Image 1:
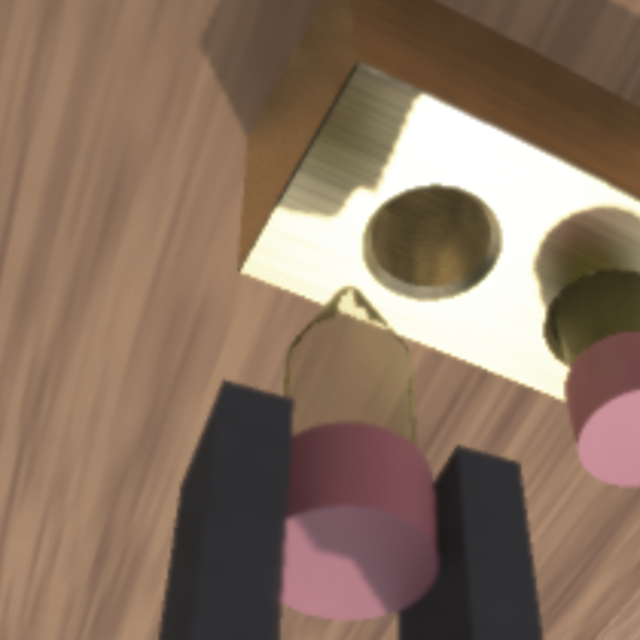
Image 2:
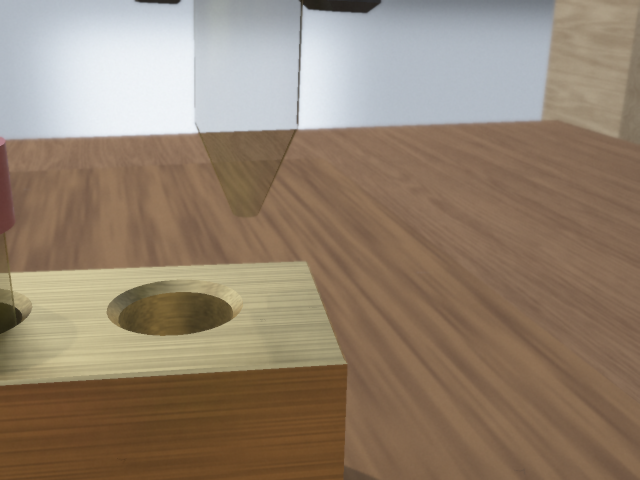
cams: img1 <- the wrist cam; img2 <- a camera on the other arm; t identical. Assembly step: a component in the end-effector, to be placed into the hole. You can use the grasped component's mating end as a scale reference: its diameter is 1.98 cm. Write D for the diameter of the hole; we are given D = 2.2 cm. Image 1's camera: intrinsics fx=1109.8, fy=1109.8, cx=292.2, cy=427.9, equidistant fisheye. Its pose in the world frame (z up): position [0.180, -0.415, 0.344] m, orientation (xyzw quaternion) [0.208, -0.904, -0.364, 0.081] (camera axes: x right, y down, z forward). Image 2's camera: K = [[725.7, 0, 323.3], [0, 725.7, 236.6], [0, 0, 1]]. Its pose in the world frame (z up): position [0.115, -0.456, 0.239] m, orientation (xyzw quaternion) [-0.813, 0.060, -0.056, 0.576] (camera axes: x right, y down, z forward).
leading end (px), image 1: [348, 297]
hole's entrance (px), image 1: [432, 244]
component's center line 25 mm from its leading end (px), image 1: [348, 397]
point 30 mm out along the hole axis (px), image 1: [449, 351]
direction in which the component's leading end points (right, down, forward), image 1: [0.04, -0.70, 0.72]
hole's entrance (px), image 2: [176, 305]
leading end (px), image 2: [245, 213]
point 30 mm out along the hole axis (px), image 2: [168, 153]
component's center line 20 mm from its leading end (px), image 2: [247, 113]
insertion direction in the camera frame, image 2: [-0.02, 0.94, 0.33]
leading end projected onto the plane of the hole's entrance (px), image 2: [246, 288]
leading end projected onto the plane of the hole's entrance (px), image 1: [345, 243]
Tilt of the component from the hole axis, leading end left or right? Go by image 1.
right
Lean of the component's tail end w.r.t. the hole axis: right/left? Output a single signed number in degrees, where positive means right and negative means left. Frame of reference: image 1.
-2.1
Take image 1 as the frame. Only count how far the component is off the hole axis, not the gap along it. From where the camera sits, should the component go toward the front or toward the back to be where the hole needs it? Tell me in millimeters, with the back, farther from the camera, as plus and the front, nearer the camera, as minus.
+2.4 mm
